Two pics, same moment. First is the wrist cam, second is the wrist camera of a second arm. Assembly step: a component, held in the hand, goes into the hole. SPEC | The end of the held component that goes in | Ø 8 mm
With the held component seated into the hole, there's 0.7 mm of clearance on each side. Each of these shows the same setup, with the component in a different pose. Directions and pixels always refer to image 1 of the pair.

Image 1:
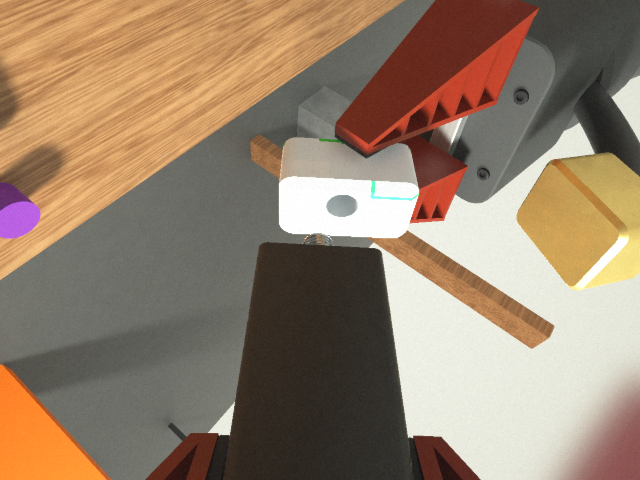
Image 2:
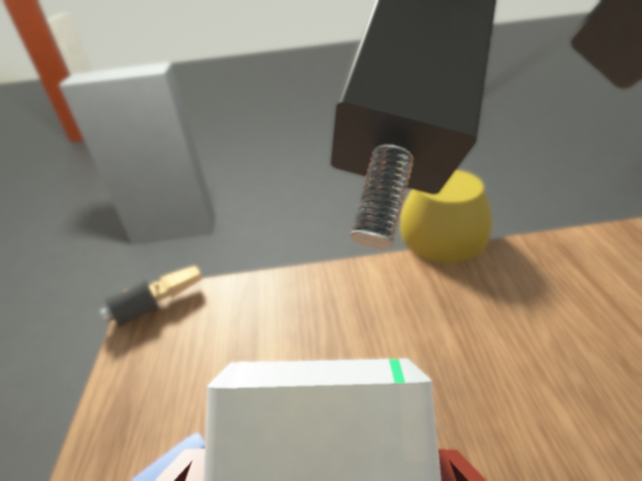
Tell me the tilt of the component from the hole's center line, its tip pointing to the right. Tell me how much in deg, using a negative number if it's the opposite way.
-0.8
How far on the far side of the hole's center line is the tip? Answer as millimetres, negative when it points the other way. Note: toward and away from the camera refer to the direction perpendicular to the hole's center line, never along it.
-7.6

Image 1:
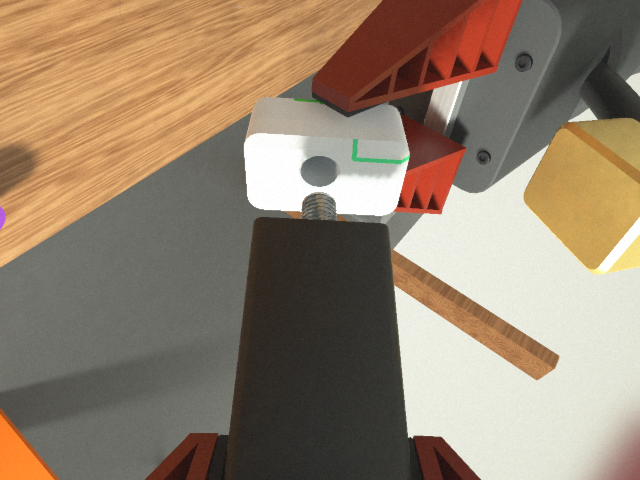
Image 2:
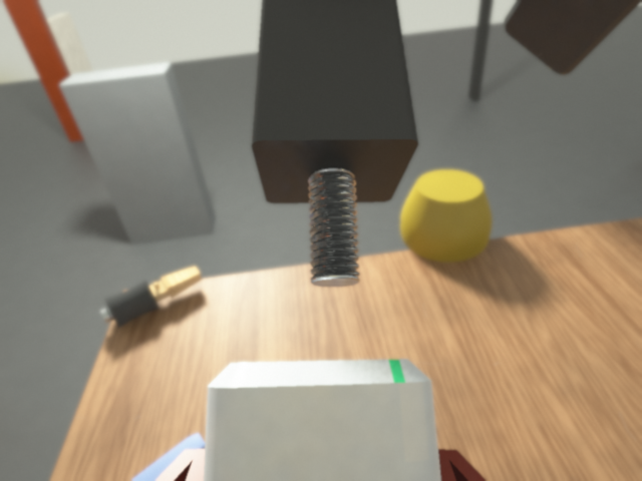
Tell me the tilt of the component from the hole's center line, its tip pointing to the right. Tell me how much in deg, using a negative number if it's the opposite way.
0.0
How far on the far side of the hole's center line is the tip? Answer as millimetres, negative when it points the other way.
0.0

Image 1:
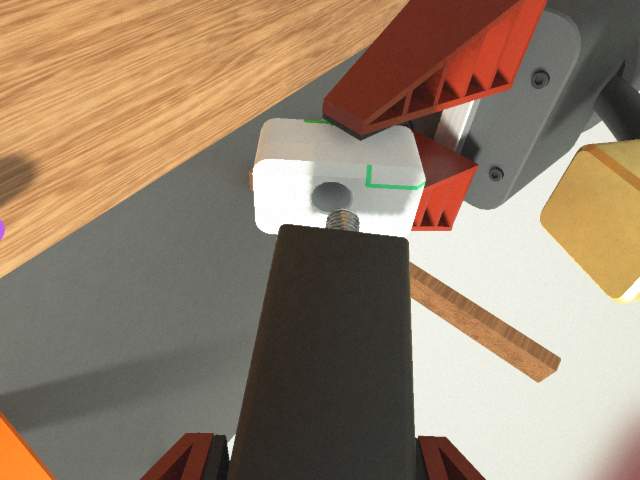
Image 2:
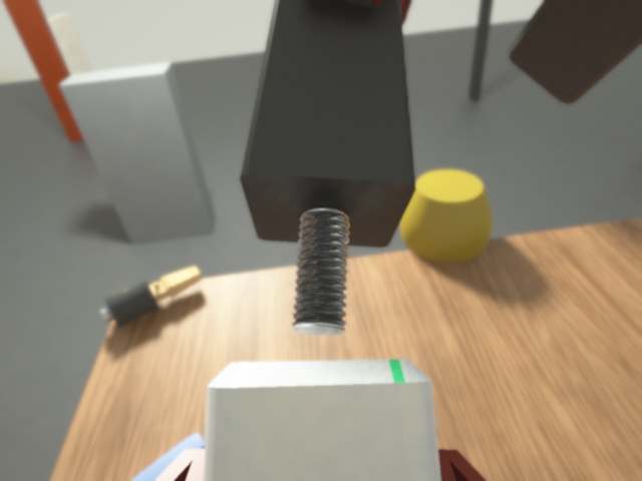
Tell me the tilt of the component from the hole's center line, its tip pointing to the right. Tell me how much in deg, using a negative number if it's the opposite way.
4.8
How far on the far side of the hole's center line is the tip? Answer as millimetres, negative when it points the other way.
3.1

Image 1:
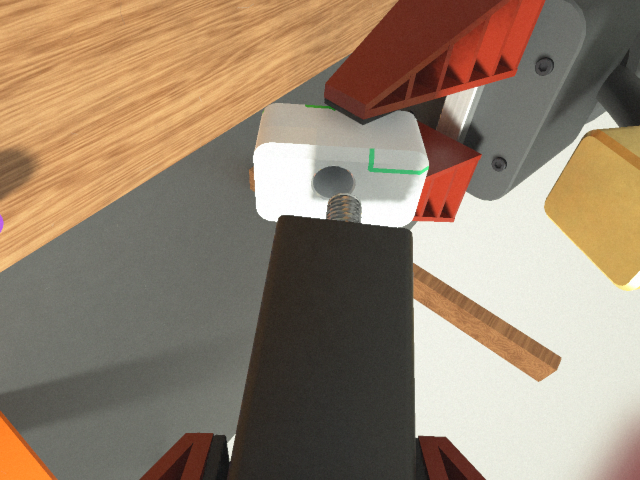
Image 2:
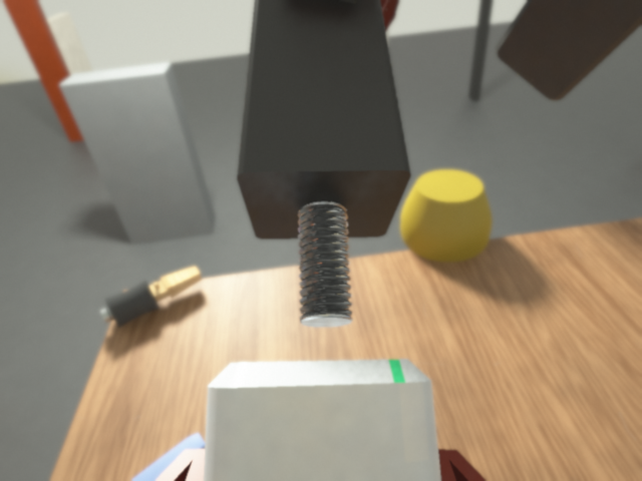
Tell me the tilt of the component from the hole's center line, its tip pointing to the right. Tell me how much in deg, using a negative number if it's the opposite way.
5.3
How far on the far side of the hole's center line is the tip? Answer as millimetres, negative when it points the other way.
2.0

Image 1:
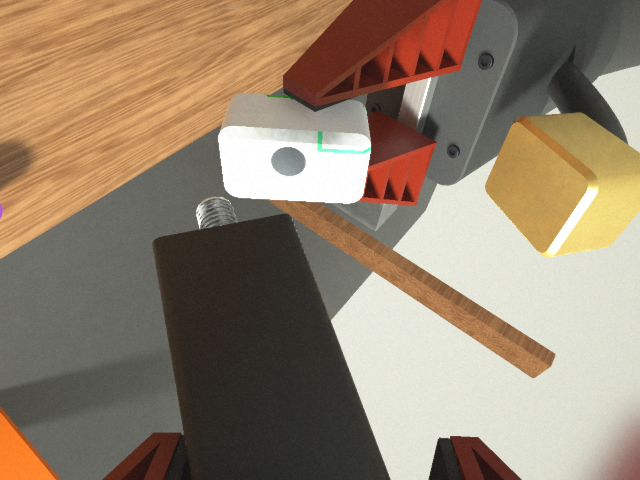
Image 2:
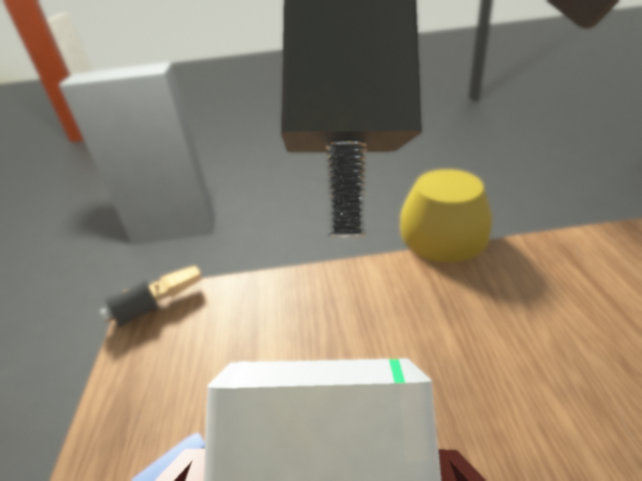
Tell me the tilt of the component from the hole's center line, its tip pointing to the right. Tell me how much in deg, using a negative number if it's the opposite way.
-19.7
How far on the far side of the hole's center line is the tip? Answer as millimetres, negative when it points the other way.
-0.7
